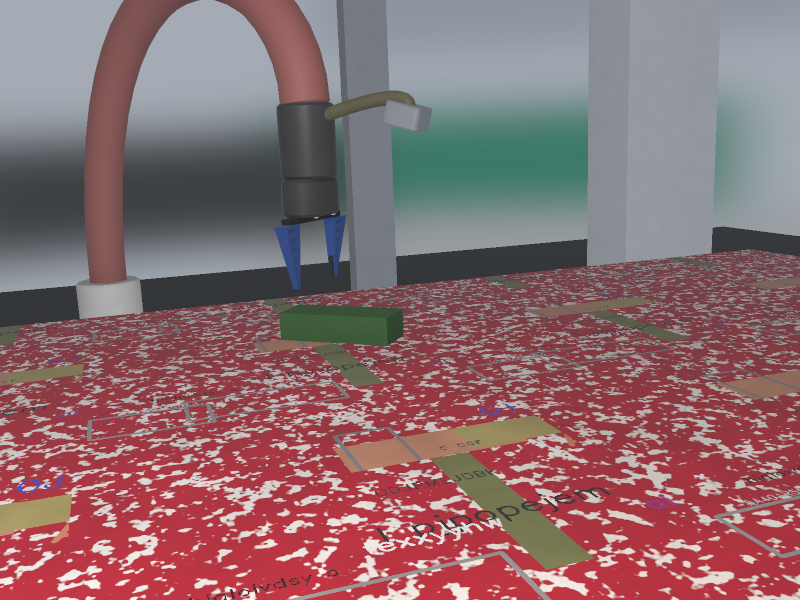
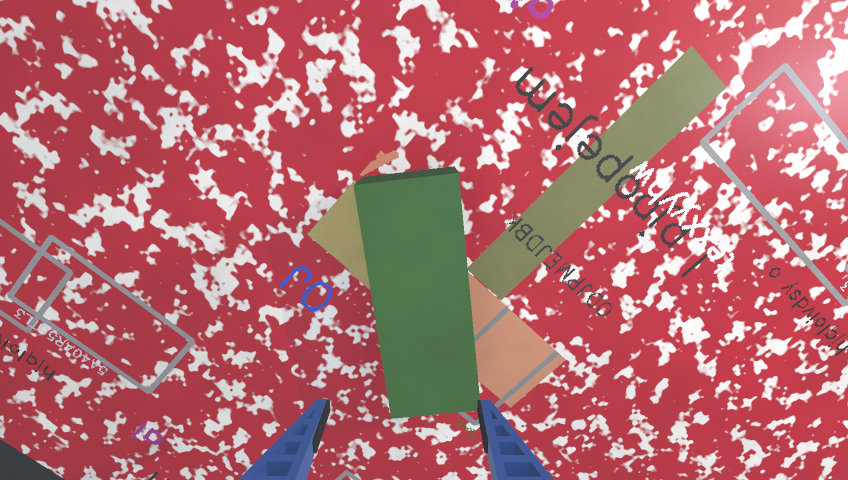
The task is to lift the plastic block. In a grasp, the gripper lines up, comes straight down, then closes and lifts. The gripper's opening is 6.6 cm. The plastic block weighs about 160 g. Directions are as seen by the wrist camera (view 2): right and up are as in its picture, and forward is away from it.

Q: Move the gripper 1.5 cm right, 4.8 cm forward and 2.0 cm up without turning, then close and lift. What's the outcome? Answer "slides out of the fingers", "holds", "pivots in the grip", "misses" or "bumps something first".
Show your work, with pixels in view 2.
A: Open fingertips: [376, 336] and [493, 336]
Their height above the table: 0.6 cm
Way in: clear.
The fingers overlap it by 2.4 cm from their tips.
Width at the pads: 4.8 cm
Once gripped, the pads press on it about 10° from head-on.
Weight: about 160 g
Center of mass: [422, 294], 3.0 cm horizontally from the middle of where it's gripped
The pads can hold that.
Answer: holds

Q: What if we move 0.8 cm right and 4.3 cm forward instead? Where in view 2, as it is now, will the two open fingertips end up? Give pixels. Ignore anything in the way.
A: [362, 374] and [481, 374]

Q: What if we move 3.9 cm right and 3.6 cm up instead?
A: [416, 324] and [563, 324]
